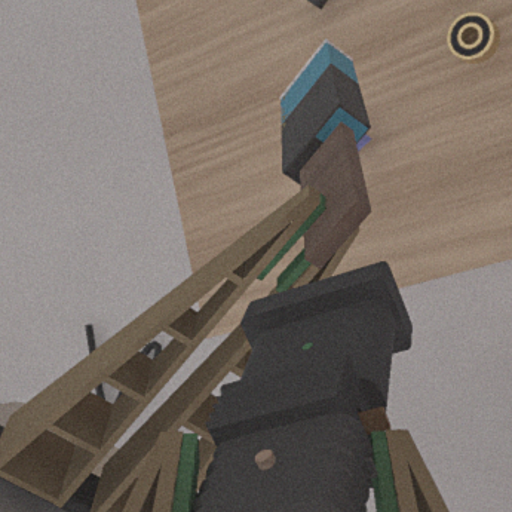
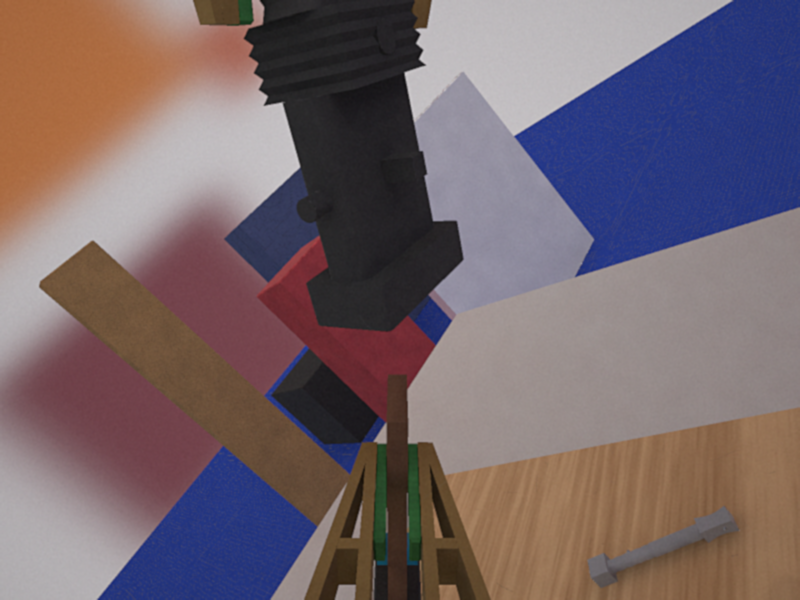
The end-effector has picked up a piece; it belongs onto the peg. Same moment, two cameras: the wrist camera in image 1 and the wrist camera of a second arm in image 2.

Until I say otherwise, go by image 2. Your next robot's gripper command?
Tilt the piece's tail end 12.0 deg right, pivoting on its leading end. Turn it 30.0 deg counterclockwise, as seen from its tail end. Move the piece 5.2 mm away from the camera. Then push it straight on.
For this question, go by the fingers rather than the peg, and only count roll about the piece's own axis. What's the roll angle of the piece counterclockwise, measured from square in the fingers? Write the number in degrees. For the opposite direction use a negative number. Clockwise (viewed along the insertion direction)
+21.9
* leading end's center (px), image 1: [329, 315]
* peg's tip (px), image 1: [338, 235]
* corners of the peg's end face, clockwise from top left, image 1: [356, 200], [371, 211], [320, 269], [305, 259]
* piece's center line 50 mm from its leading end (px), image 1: [290, 461]
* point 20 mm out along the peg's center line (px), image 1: [344, 280]
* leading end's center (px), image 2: [395, 290]
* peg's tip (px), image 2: [397, 396]
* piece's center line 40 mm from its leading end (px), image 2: [344, 72]
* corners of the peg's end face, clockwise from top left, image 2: [387, 374], [406, 374], [408, 422], [386, 422]
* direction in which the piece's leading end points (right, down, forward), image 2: [0.21, 0.89, 0.40]
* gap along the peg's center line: 27.3 mm
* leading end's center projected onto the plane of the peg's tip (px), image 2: [395, 410]
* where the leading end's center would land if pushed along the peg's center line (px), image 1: [323, 250]
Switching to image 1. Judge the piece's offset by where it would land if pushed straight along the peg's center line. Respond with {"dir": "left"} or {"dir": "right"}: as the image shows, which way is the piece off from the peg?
{"dir": "left"}
